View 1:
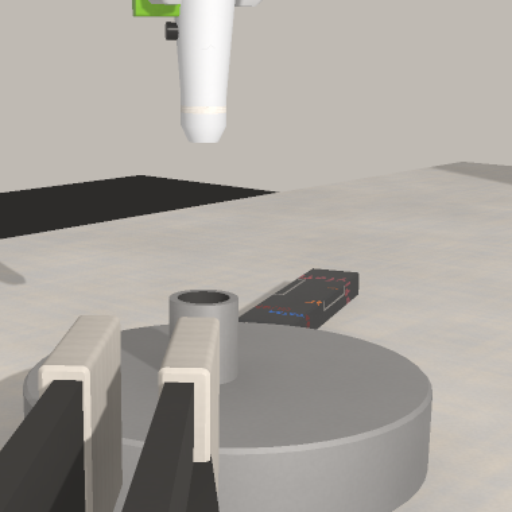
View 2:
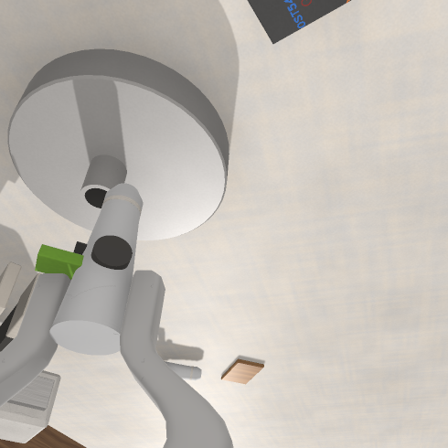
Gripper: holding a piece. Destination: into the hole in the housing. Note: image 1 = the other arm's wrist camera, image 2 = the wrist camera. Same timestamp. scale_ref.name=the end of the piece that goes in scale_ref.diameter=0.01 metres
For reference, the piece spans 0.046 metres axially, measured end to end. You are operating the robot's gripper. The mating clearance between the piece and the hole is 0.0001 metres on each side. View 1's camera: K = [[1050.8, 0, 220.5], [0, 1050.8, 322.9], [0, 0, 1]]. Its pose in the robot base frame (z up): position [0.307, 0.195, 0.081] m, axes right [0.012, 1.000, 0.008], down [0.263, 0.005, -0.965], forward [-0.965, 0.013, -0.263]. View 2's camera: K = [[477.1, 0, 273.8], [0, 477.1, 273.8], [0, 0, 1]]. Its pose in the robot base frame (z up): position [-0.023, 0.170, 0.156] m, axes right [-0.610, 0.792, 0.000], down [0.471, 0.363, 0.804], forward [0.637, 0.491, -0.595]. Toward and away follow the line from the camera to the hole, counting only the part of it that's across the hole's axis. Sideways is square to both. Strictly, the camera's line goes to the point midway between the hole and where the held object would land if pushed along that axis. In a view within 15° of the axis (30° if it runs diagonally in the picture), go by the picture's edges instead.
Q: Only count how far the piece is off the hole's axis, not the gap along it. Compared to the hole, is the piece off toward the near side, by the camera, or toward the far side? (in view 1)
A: Toward the far side, 35.7 mm.
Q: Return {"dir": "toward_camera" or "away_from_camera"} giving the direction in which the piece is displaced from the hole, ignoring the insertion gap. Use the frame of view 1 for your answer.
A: {"dir": "away_from_camera"}
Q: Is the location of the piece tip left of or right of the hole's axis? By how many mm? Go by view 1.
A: 0.2 mm left
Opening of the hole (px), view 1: (203, 297)
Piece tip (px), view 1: (203, 141)
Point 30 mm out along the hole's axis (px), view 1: (204, 140)
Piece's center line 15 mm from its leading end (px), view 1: (203, 71)
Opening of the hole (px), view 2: (99, 198)
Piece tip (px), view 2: (126, 191)
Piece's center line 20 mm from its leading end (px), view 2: (111, 247)
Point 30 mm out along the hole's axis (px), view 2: (79, 265)
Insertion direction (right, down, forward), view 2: [0.00, -0.80, 0.59]
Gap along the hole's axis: 26.4 mm
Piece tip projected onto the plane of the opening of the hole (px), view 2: (142, 132)
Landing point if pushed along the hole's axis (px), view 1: (203, 259)
